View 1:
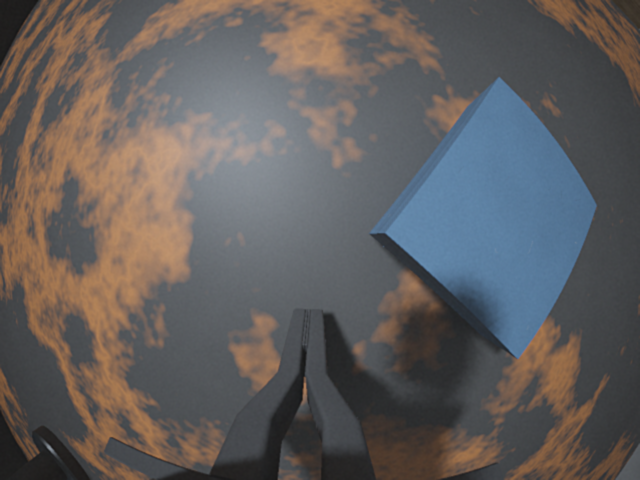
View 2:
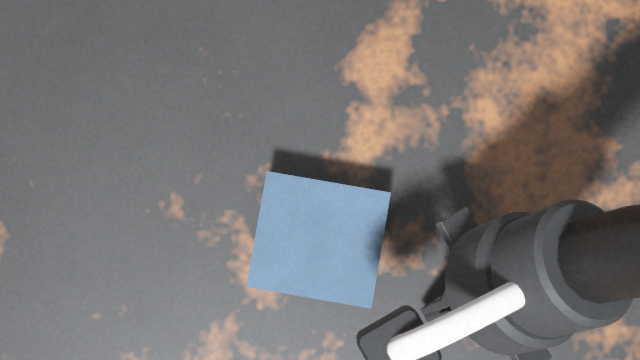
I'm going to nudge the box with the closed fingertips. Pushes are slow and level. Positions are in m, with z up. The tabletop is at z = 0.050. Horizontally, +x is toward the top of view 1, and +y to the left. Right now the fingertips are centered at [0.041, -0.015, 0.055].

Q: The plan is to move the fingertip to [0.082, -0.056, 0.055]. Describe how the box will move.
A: It slides, and turns clockwise by about 15° (seen from above).

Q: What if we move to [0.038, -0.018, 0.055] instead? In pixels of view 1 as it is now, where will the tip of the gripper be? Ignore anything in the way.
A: [316, 335]
